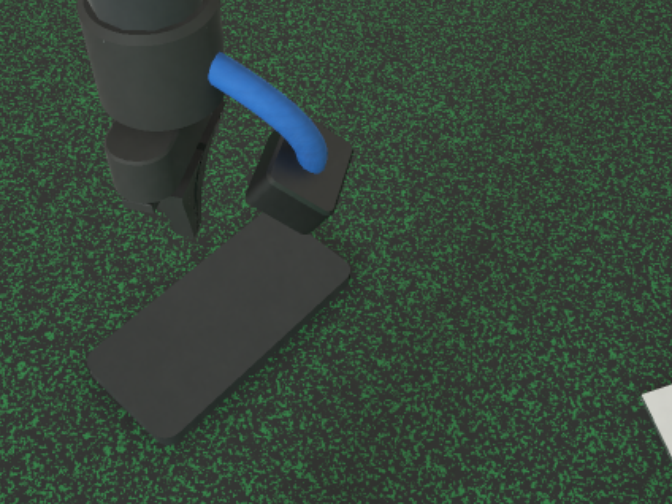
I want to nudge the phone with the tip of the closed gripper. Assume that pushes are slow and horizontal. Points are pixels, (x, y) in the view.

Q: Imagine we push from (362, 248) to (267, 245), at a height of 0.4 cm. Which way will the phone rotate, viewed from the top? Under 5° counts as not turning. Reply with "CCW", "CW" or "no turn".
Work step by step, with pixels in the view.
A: In the view, it goes mostly left.
The center of mass is at (224, 316).
The push's line passes above the center of mass.
Pushing left, above the center of mass, turns it counterclockwise.
Answer: CCW
